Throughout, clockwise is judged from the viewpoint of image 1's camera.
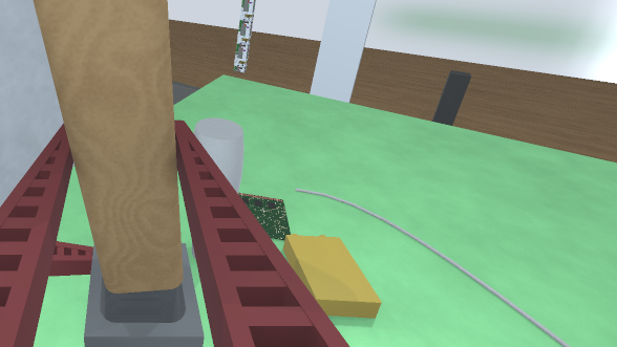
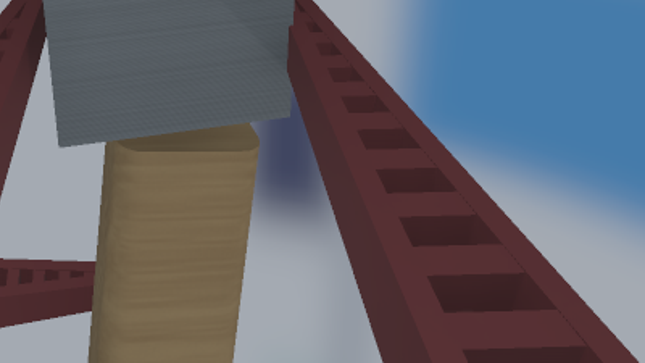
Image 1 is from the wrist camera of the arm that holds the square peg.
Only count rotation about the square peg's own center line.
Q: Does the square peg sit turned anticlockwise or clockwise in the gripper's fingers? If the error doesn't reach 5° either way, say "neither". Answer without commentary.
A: neither
